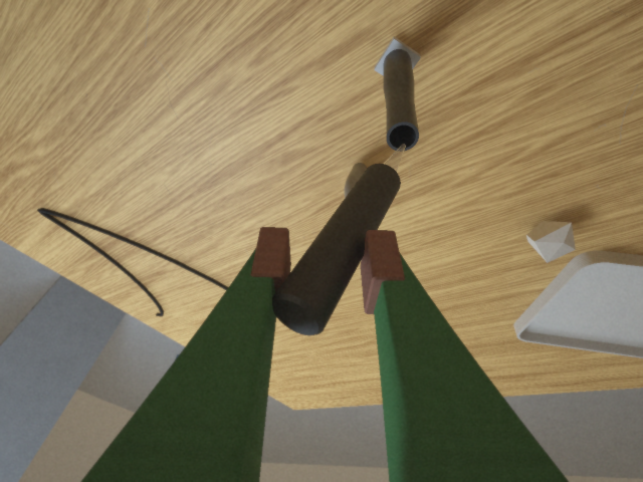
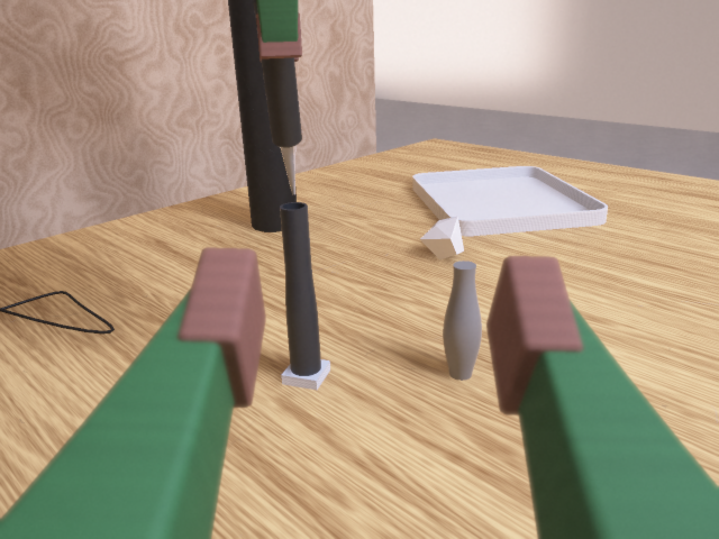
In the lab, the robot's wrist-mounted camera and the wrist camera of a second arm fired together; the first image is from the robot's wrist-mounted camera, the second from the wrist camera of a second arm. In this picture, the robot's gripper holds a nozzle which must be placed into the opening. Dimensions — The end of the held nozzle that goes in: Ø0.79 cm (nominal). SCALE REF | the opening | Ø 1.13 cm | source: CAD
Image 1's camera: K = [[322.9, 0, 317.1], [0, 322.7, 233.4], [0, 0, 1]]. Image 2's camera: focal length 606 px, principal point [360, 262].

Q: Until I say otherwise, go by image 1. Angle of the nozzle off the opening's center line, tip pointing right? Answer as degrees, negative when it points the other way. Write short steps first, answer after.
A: Tip at [403, 145]
50 mm back along its center line: [363, 209]
If it were straight, that would be at [410, 225]
The difference has a component of 45.0 px left
At about 3.17 px/mm, that's 45.0 / 3.17 = 14.2 mm
Its tail end leans asin(14.2 / 50) = 16° that way, so its tip points right
Final answer: 16

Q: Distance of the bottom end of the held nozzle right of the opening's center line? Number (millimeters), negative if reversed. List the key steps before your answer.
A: Tip at [403, 145], opening at [402, 137]
Gap along the axis ≈ 6.1 mm
Pushed straight in, it lands at [403, 138]
Its miss has a component of 0.8 px right
Scale that way ≈ 2.37 px/mm
Offset = 0.8 / 2.37 = 0.3 mm
Final answer: 0.3

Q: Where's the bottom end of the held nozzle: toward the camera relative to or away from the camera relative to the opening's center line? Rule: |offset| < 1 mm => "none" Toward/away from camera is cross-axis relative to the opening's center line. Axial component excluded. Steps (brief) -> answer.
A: Image 1: tip at [403, 145], opening at [402, 137]
Image 2: tip at [293, 194], opening at [293, 206]
Let g be the gap along the axis, d the offset away from image 1's camera, and s the offset to the right in image 1
s ≈ 0.4 mm
In image 1 it looks 3.4 mm out along the axis: 0.48 g + 0.88 d = 3.4
In image 2 it looks 5.9 mm out along the axis: 0.96 g + 0.09 d + 0.28 s = 5.9
Solving: g = 6.0 mm, d = 0.6 mm
Final answer: none

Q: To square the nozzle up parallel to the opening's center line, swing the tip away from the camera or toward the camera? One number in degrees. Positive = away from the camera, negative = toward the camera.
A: -7
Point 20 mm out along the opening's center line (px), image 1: [404, 162]
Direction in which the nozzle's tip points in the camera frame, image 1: [0.44, -0.60, 0.67]
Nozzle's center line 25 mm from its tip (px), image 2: [288, 150]
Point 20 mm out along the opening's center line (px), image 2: [290, 167]
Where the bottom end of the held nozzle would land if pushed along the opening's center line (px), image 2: [294, 205]
